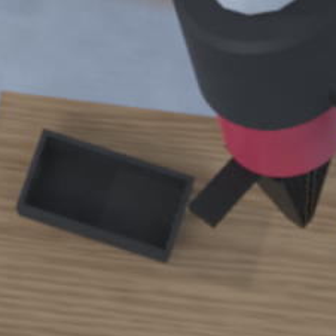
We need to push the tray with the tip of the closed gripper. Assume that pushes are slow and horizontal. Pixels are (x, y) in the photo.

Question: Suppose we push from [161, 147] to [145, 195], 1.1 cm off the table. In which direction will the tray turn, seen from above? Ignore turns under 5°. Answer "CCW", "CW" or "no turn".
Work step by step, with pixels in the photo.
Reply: In the photo, it goes mostly down.
The center of mass is at [105, 198].
The push's line passes right of the center of mass.
Pushing down, right of the center of mass, turns it clockwise.
Answer: CW
